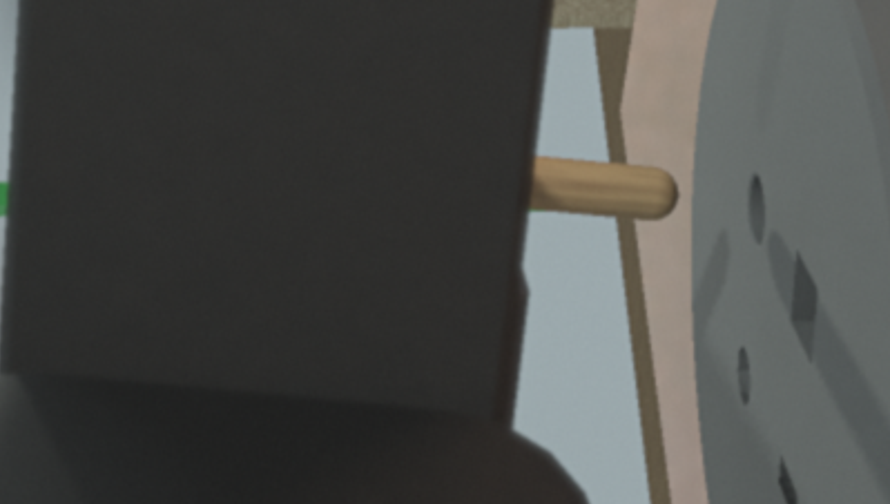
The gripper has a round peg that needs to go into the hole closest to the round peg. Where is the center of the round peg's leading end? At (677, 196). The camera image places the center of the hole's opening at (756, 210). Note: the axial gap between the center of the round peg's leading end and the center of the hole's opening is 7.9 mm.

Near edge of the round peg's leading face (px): (680, 196)
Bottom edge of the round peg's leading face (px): (676, 208)
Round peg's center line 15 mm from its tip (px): (551, 184)
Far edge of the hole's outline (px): (748, 209)
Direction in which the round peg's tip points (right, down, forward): [1.00, 0.10, 0.02]
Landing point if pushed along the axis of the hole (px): (744, 195)
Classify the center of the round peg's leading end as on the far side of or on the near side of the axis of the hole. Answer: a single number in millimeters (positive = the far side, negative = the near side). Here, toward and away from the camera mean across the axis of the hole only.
5.6
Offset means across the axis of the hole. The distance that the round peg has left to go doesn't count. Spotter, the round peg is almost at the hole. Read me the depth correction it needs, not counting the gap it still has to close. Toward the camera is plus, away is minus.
+5.6 mm
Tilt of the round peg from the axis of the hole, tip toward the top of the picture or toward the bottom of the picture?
Down
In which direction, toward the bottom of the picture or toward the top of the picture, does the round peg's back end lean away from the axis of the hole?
Up
